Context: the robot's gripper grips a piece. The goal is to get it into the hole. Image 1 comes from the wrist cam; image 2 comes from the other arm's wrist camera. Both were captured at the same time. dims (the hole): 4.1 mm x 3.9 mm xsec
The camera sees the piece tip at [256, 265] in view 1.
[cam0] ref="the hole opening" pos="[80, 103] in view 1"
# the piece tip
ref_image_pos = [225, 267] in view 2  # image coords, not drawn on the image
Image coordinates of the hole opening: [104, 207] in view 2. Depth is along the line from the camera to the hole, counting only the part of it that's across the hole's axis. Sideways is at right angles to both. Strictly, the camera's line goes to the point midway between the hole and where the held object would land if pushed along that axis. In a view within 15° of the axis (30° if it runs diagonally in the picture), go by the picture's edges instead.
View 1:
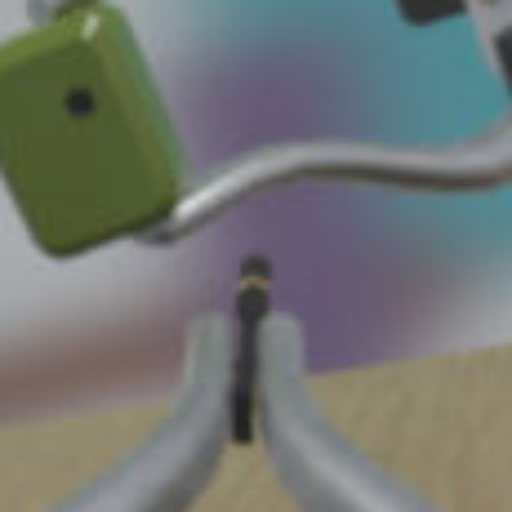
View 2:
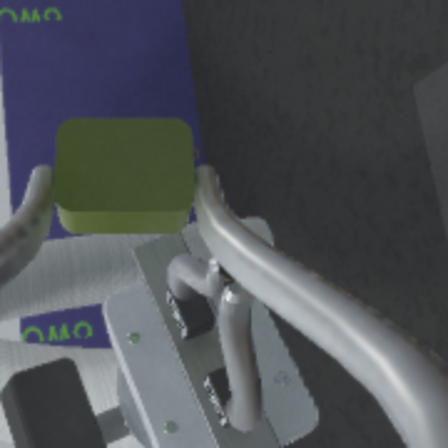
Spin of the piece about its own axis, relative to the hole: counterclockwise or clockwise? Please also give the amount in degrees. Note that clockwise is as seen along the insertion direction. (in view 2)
Can't tell exactly from this view: somewhere between 28.0 degrees clockwise and 6.0 degrees counterclockwise. A closer look or another angle would help.
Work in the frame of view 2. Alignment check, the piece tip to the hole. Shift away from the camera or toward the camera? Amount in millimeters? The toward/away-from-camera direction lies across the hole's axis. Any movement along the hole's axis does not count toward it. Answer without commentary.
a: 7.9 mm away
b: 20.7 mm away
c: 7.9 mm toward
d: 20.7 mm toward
a
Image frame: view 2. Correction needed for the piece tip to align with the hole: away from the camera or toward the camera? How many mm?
Away, 7.9 mm
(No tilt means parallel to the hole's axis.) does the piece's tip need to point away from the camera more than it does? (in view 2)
yes
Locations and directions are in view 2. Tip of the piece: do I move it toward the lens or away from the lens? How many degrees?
Away from the lens, 8.4°
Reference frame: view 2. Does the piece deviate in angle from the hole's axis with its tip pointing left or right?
Left
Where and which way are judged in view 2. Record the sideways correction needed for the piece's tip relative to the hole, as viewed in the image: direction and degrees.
Right, 11.2°
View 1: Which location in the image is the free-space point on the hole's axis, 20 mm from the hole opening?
[50, 139]
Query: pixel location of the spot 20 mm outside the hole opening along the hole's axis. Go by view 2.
[106, 237]
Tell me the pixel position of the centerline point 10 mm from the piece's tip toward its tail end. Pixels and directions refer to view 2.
[229, 275]
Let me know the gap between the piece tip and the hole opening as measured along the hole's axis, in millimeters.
2.9 mm
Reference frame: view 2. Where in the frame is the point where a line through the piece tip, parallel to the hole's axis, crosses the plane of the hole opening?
[227, 263]
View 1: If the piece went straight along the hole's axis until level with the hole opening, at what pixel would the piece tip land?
[257, 258]
